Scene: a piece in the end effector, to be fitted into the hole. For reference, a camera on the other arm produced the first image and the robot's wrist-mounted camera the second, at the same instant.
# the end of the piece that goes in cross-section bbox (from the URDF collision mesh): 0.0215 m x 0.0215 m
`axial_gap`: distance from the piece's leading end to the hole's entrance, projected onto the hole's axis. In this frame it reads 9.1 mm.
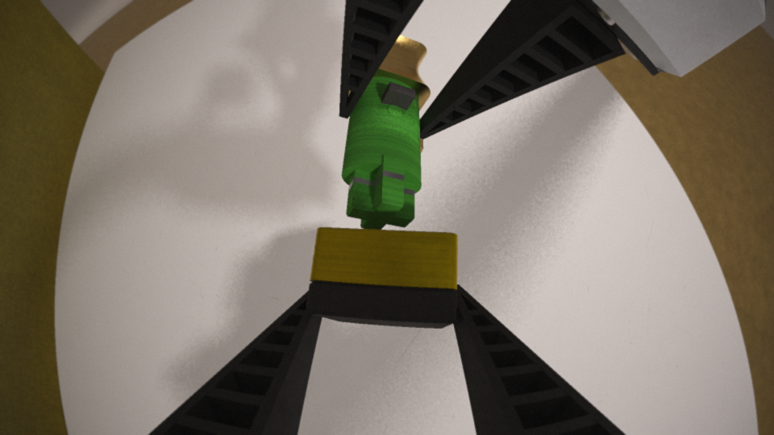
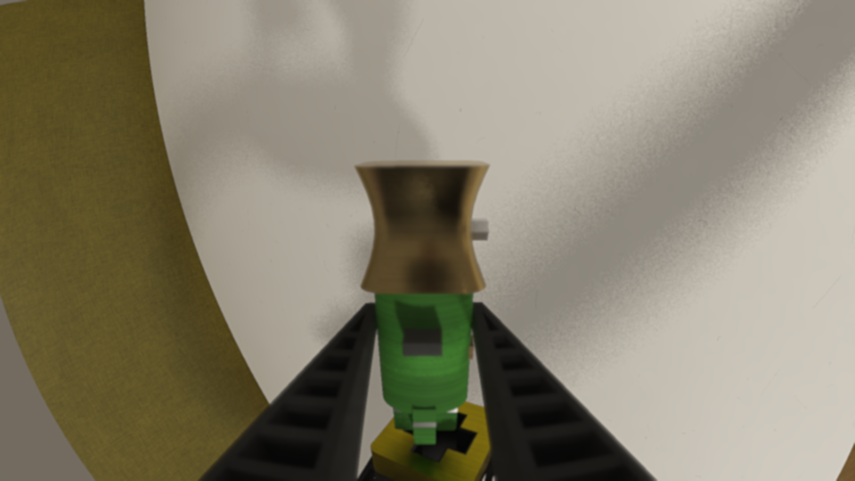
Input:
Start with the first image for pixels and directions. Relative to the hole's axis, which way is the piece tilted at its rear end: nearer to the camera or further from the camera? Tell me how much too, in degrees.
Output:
further, 5 degrees

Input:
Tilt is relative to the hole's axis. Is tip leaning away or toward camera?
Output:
toward

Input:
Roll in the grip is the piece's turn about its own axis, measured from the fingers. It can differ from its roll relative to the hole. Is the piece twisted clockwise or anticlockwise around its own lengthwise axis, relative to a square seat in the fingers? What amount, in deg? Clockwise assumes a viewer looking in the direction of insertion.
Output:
clockwise, 2 degrees

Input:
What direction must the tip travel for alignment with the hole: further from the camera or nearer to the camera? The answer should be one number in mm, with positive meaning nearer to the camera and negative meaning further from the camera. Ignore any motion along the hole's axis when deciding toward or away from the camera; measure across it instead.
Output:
-5

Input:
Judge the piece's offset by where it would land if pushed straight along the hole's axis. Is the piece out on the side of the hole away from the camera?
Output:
No

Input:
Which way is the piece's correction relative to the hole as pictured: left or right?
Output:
Right

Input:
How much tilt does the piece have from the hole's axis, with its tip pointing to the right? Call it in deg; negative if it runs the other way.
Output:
+2

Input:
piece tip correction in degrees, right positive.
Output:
-2

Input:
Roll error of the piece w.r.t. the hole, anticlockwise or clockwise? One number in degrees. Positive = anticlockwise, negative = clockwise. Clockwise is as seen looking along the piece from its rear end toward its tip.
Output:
+26
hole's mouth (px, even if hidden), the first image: [390, 249]
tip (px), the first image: [380, 218]
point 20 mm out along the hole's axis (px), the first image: [394, 195]
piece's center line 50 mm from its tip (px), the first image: [385, 108]
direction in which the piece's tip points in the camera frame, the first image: [-0.03, 0.90, -0.44]
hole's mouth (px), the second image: [440, 432]
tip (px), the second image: [425, 423]
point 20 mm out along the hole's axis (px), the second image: [441, 397]
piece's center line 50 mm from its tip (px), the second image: [423, 301]
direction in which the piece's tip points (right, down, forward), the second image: [0.01, 0.96, 0.27]
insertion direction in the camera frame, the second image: [0.00, 0.93, 0.36]
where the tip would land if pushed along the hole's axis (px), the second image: [425, 438]
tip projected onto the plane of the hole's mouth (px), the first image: [378, 245]
